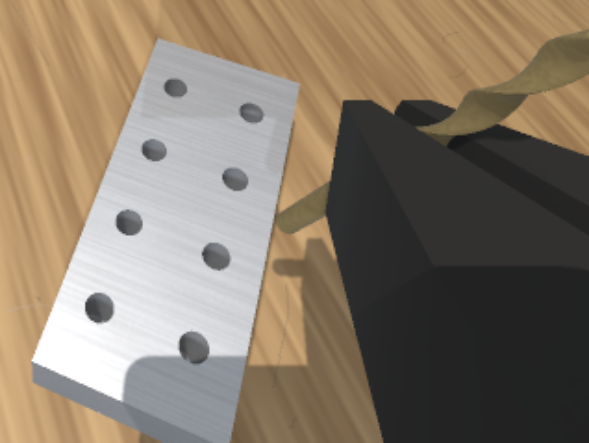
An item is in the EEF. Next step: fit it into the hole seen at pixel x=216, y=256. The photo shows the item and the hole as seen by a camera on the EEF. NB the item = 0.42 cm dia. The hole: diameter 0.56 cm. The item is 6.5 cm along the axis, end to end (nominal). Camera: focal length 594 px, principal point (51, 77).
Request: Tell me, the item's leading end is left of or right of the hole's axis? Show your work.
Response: Leading end at (286, 223), hole at (216, 256)
Gap along the axis ≈ 15.7 mm
Pushed straight in, it lands at (259, 253)
Its miss has a component of 44.0 px right
Scale that way ≈ 4.93 px/mm
Offset = 44.0 / 4.93 = 8.9 mm
So: Right
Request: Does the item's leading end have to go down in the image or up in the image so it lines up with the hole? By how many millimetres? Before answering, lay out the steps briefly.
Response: Leading end at (286, 223), hole at (216, 256)
Gap along the axis ≈ 15.7 mm
Pushed straight in, it lands at (259, 253)
Its miss has a component of 3.5 px up in the image
Scale that way ≈ 4.98 px/mm
Offset = 3.5 / 4.98 = 0.7 mm
So: Down, 0.7 mm
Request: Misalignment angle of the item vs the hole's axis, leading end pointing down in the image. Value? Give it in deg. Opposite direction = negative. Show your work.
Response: Leading end at (286, 223)
50 mm back along its center line: (484, 106)
If it were straight, that would be at (439, 51)
The difference has a component of 58.0 px down in the image
At about 8.32 px/mm, that's 58.0 / 8.32 = 7.0 mm
Its rear end leans asin(7.0 / 50) = 8° that way, so its leading end points up in the image
So: -8
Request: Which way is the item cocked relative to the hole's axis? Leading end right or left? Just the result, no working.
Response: Left
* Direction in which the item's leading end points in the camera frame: [-0.07, 0.46, 0.88]
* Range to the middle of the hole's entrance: 12.9 cm
